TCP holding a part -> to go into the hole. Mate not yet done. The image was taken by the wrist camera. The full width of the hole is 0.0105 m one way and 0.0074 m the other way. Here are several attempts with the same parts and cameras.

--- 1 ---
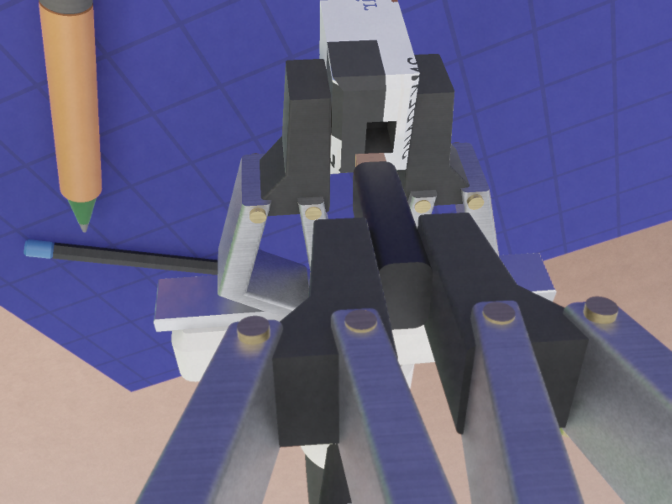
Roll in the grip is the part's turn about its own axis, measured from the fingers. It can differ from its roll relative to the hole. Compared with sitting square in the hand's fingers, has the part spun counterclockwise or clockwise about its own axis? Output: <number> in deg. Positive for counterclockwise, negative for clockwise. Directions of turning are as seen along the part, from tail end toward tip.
0

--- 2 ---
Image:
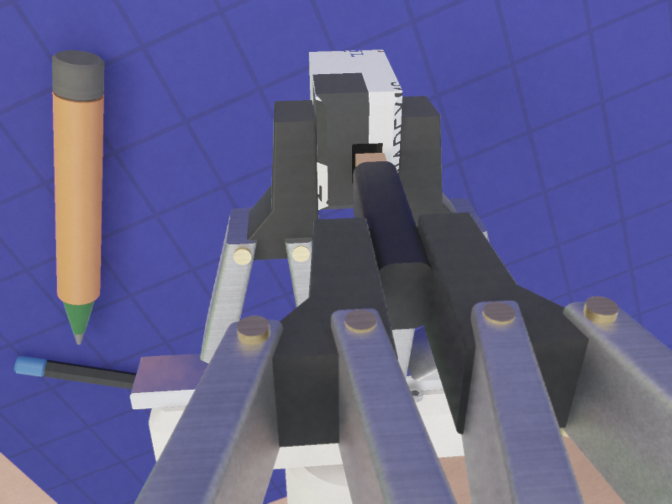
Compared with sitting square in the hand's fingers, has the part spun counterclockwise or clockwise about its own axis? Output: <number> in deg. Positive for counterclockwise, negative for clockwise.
0
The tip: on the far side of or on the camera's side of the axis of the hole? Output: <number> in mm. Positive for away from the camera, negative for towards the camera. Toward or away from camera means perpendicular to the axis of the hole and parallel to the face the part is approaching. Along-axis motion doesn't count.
0.0
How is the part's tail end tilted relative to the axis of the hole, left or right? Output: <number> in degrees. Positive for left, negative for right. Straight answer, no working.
0

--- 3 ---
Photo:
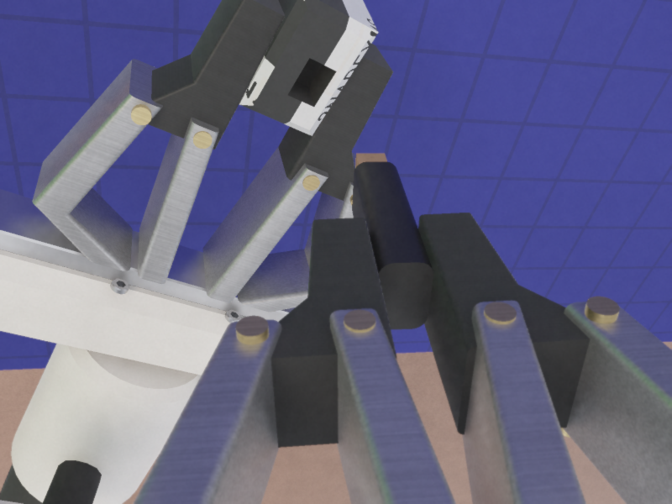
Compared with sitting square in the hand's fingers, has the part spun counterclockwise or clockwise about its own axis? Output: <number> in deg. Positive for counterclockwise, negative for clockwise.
-2
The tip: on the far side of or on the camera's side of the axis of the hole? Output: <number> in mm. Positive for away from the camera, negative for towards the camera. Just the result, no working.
18.7
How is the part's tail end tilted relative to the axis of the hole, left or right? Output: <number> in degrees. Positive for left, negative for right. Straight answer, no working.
2

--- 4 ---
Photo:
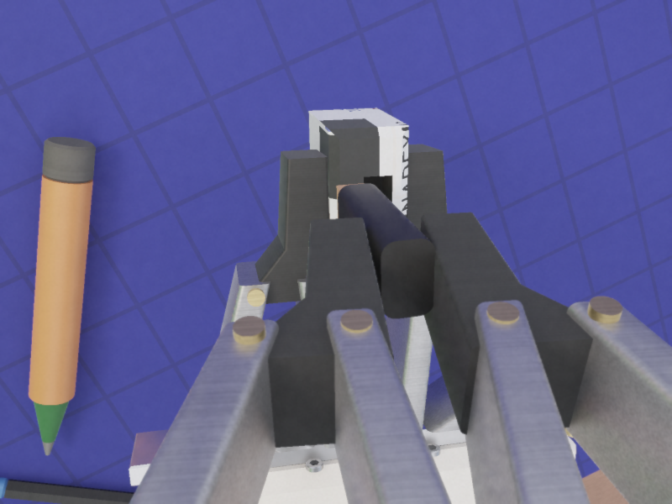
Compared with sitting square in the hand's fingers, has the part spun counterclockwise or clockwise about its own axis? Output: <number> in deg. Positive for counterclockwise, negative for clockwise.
1
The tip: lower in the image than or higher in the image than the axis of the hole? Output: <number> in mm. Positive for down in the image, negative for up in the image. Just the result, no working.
0.1
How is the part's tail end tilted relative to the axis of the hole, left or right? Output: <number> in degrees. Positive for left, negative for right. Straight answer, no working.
0

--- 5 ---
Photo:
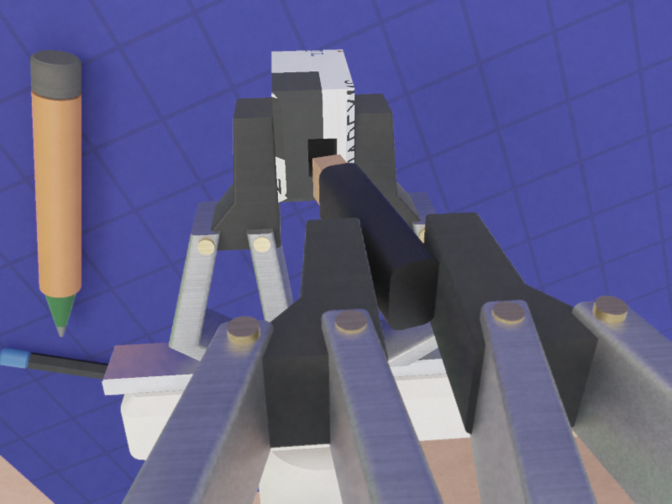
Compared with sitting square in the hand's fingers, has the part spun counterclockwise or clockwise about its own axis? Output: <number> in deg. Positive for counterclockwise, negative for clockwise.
0
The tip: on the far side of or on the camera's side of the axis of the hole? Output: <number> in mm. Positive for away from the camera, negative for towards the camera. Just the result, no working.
-2.4
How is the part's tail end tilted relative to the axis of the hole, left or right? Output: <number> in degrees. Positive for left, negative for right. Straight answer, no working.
-14

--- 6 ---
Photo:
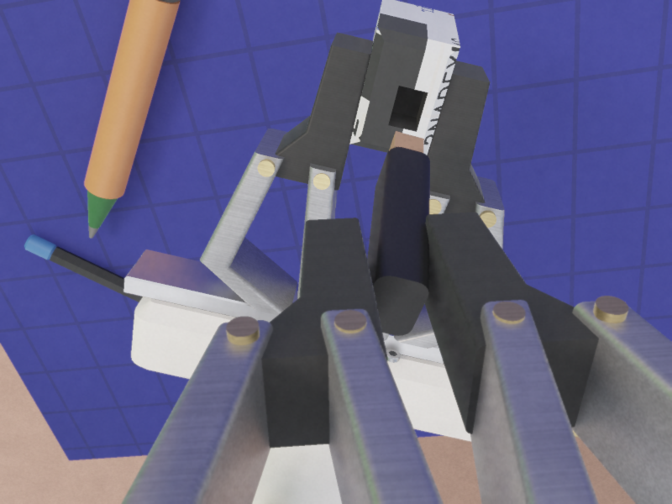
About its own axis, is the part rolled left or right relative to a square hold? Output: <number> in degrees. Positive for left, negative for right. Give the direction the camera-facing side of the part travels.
-13
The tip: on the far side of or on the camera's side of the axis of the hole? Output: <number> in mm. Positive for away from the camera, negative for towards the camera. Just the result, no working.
4.4
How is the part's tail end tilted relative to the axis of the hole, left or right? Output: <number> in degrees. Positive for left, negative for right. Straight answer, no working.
1

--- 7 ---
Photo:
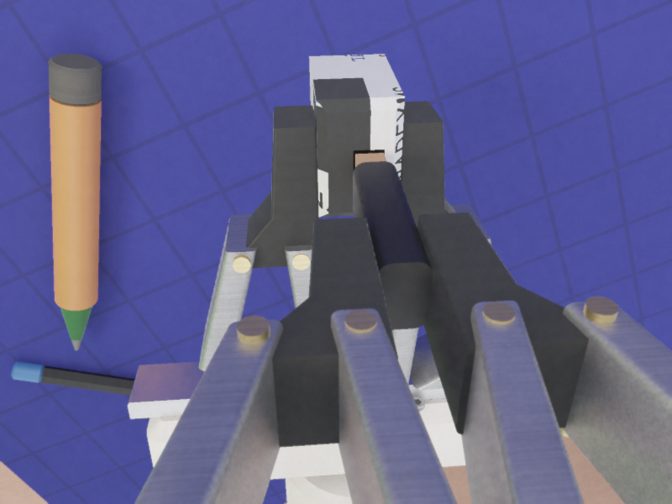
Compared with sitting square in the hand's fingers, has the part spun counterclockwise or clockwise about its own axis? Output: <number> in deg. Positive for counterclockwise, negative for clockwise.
0
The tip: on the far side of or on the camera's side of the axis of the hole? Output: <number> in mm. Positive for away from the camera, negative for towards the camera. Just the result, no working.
0.0
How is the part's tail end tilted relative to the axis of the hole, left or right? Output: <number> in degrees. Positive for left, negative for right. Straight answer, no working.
0

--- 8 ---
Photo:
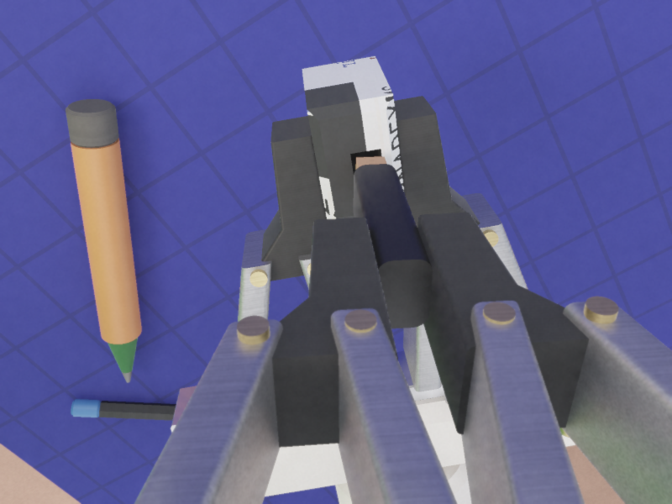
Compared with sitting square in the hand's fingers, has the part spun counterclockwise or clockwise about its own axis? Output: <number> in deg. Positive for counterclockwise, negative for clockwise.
0
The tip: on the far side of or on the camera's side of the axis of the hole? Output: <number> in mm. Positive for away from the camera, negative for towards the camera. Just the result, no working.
0.0
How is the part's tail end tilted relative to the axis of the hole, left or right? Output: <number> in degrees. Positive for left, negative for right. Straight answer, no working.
0
